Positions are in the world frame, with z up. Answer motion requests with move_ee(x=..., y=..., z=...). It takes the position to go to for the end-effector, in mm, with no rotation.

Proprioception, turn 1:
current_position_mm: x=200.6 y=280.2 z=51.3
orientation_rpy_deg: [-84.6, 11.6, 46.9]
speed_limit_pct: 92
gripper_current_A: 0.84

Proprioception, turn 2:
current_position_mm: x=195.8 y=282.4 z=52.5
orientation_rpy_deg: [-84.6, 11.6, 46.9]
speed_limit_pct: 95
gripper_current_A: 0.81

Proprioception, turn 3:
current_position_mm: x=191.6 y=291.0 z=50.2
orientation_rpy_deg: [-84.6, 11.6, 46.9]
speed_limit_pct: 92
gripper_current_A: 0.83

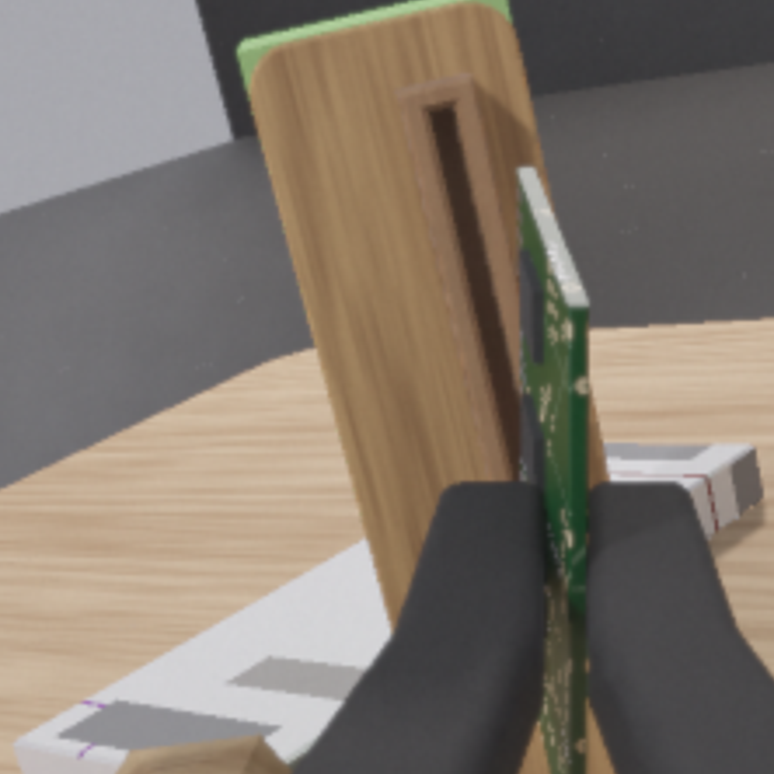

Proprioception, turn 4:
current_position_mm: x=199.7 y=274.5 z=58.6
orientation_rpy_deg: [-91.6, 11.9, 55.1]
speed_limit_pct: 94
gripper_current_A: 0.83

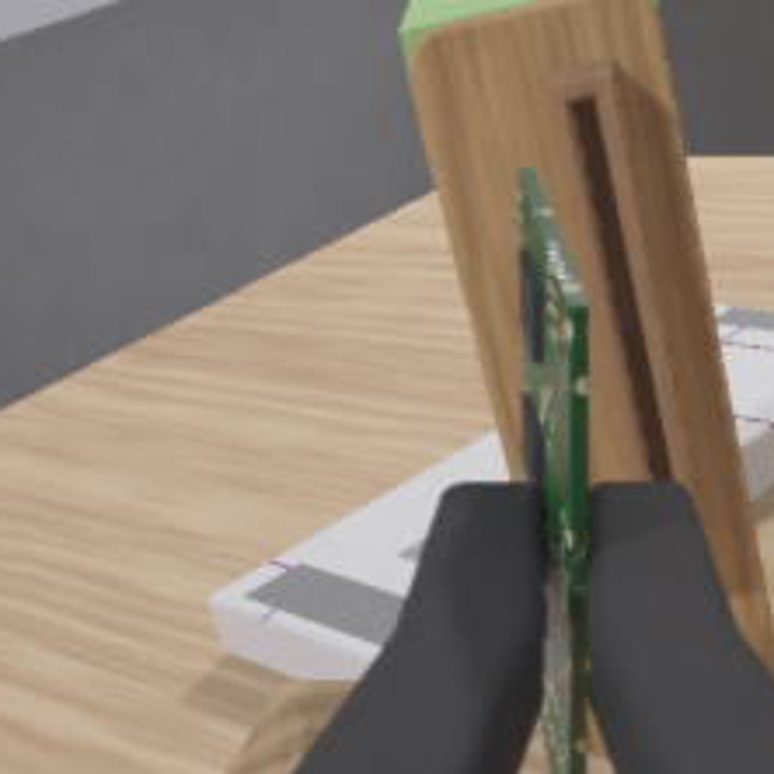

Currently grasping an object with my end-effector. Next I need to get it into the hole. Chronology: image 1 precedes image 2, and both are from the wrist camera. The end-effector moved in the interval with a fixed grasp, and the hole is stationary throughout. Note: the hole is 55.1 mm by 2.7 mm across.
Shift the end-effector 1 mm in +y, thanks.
move_ee(x=199.7, y=275.5, z=58.6)
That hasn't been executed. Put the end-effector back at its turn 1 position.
move_ee(x=200.6, y=280.2, z=51.3)
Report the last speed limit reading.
94%
